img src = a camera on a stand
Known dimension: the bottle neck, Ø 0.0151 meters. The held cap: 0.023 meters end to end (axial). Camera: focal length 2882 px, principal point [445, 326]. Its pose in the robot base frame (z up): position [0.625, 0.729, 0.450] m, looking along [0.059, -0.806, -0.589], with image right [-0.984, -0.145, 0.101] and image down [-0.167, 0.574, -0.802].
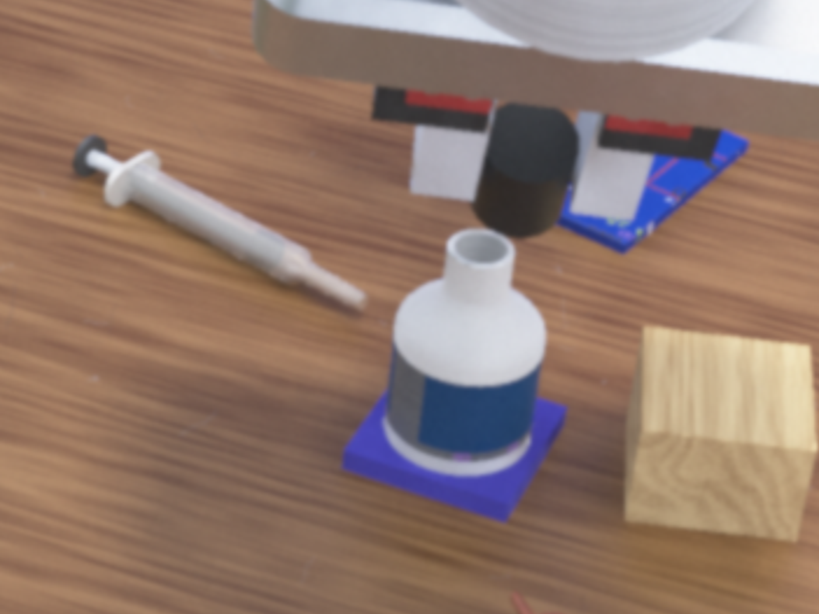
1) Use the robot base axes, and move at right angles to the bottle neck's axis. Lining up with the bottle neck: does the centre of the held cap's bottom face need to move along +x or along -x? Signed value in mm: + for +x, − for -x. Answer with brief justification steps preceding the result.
Move right ≈ -6.2 mm, along [-1.00, -0.06, 0.00]
Move to the far side ≈ 11.7 mm, along [0.06, -1.00, 0.00]
x: -6.2 × -1.0 + 11.7 × 0.06 = 6.9 mm
Answer: 6.9

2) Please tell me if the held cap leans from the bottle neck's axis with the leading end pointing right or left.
left

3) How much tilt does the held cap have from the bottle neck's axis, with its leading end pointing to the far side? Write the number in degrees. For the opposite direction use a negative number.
24

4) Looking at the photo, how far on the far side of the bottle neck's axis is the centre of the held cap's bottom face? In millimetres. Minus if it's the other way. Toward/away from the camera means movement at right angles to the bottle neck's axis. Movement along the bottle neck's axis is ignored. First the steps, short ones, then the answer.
Leading end at [516, 198], bottle neck at [481, 248]
Gap along the axis ≈ 22.3 mm
Pushed straight on, it lands at [504, 281]
Its miss has a component of 29.9 px to the near side
Scale that way ≈ 2.55 px/mm
Offset = 29.9 / 2.55 = 11.7 mm
Answer: -11.7

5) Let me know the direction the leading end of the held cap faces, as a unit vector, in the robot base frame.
[0.08, -0.40, -0.91]

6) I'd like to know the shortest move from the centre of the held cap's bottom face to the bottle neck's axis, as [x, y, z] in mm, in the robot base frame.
[6.8, -11.4, 0.0]

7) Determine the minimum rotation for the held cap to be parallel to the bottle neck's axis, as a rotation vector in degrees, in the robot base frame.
[24, 5, 0]

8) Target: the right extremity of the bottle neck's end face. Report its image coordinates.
[514, 252]

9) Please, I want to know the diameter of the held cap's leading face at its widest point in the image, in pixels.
96

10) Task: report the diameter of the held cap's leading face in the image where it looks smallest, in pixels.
80

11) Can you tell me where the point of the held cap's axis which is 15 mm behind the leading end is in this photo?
[525, 161]

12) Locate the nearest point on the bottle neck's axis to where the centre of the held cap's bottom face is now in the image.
[492, 165]
